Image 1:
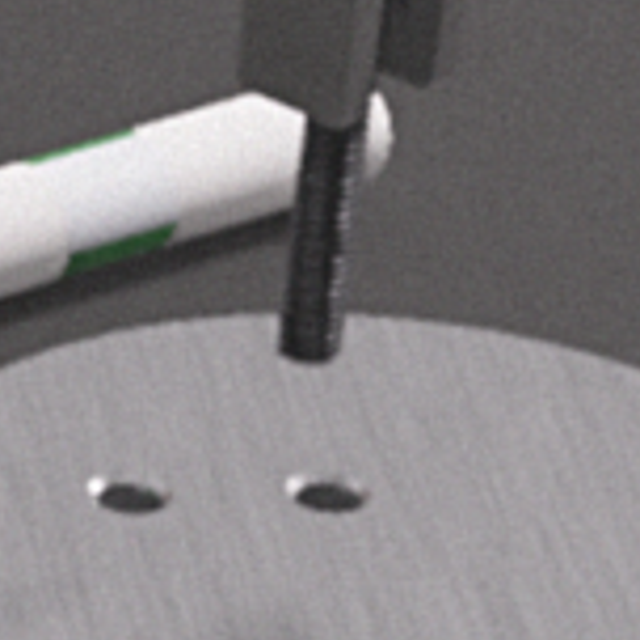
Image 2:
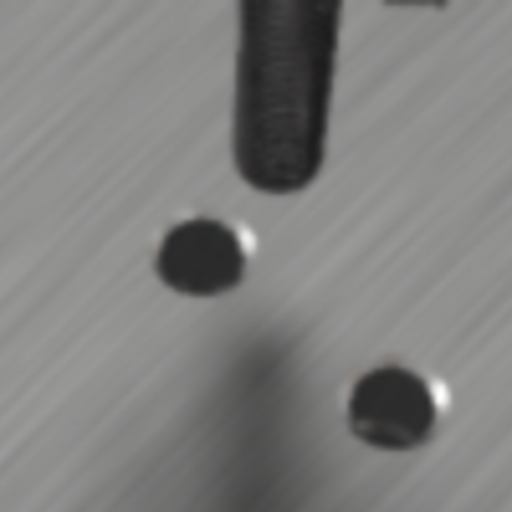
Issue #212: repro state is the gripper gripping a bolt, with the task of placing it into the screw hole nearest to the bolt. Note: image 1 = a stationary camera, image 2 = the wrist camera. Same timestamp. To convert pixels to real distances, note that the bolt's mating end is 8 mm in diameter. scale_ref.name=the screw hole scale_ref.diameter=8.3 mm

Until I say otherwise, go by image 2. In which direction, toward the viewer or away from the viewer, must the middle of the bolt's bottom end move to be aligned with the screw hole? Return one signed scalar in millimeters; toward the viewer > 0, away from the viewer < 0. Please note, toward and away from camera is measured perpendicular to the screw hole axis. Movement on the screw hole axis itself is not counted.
-0.8
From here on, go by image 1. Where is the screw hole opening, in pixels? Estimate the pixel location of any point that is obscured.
(328, 492)
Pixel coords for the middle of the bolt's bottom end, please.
(307, 352)
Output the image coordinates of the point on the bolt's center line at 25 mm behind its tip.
(331, 159)
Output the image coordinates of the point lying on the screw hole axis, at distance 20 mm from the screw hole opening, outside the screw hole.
(347, 345)
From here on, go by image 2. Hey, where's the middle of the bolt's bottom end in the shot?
(277, 158)
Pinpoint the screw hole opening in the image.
(202, 251)
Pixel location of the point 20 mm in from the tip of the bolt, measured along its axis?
(287, 38)
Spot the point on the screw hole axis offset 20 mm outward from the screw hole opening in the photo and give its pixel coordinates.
(204, 151)
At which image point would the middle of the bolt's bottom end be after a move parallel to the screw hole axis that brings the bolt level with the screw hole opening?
(268, 262)
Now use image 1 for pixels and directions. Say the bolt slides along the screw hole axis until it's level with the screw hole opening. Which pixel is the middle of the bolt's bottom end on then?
(288, 506)
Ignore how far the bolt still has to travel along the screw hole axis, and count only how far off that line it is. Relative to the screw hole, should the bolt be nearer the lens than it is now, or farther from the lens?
Farther
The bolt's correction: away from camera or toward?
Away from the camera.
